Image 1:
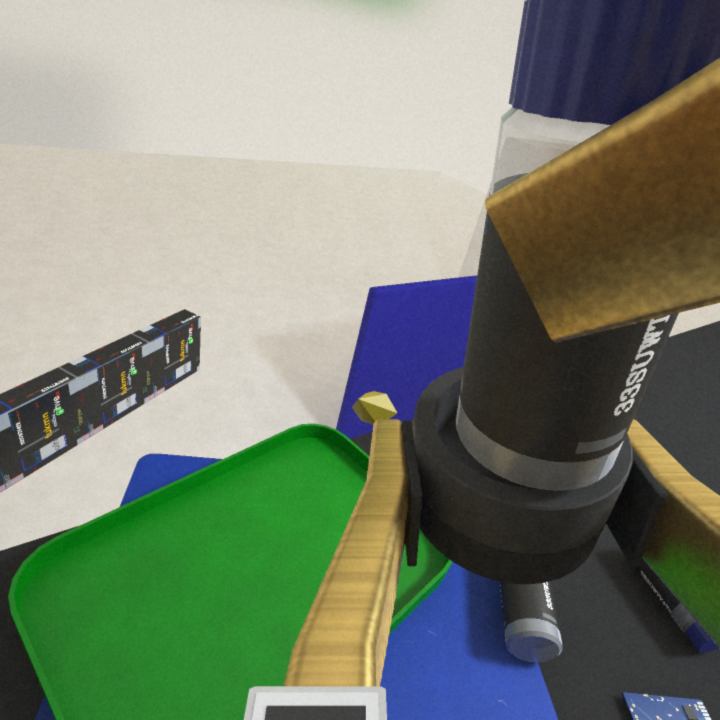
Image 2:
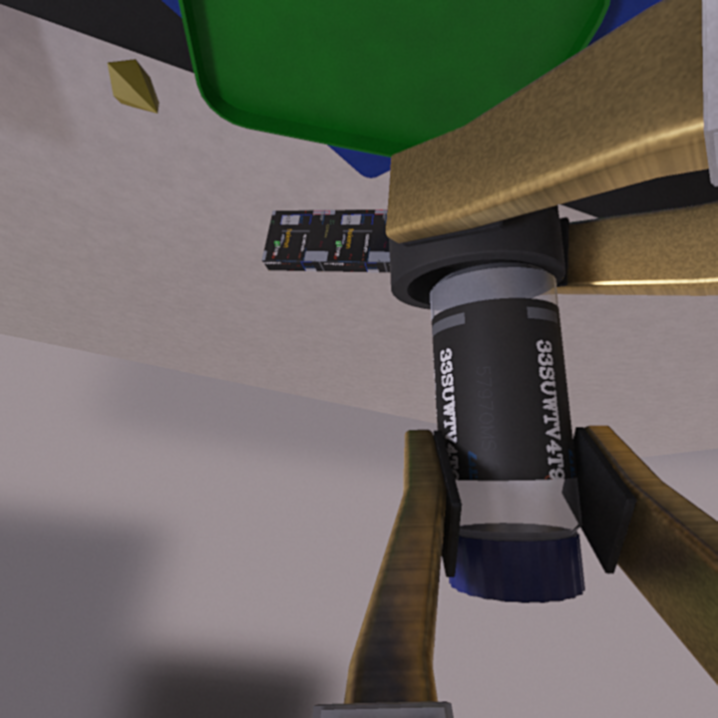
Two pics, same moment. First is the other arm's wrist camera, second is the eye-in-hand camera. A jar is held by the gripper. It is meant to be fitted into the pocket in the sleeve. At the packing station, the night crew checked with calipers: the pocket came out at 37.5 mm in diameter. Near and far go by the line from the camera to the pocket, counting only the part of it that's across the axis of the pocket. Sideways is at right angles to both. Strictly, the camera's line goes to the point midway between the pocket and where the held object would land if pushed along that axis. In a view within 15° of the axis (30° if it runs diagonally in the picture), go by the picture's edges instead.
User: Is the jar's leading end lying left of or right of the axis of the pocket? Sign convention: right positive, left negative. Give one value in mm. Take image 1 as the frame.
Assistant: 3.2

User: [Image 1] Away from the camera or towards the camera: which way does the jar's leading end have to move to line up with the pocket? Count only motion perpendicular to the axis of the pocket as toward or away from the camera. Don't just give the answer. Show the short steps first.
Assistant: Image 1: leading end at [531, 436], pocket at [518, 422]
Image 2: leading end at [490, 283], pocket at [475, 286]
Let g be the gap along the axis, d the offset away from image 1's camera, and s the offset to the right in image 1
s ≈ 3.2 mm
In image 1 it looks -2.2 mm out along the axis: 0.76 g + 0.65 d - 0.01 s = -2.2
In image 2 it looks 4.1 mm across the axis (right is positive): -1.0 d + 0.02 s = 4.1
Solving: g = 0.6 mm, d = -4.0 mm
Final answer: Away
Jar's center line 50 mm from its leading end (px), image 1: [596, 201]
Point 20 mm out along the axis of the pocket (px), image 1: [537, 348]
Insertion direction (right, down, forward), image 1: [0.00, 0.81, 0.58]
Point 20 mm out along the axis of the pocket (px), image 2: [480, 357]
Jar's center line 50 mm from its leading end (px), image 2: [505, 475]
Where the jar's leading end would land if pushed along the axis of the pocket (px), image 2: [490, 281]
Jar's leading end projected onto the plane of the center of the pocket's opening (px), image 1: [530, 438]
